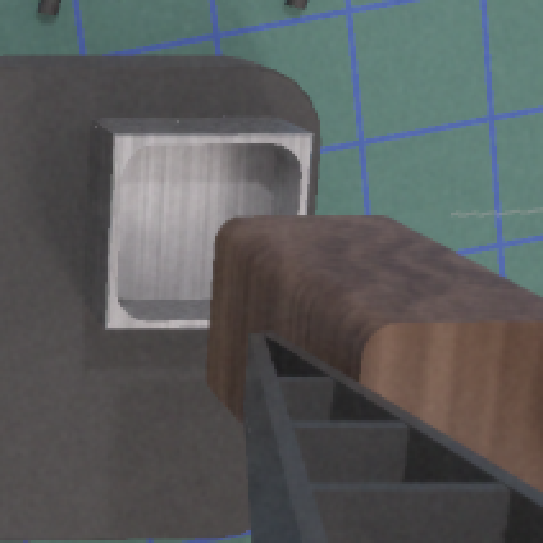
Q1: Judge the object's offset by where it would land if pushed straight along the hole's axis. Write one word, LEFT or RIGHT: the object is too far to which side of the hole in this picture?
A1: RIGHT
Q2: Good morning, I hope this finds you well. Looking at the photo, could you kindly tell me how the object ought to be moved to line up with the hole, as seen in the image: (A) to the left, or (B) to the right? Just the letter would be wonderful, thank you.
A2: A
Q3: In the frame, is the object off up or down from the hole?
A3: down
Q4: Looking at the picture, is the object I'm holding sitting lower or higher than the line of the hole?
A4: lower
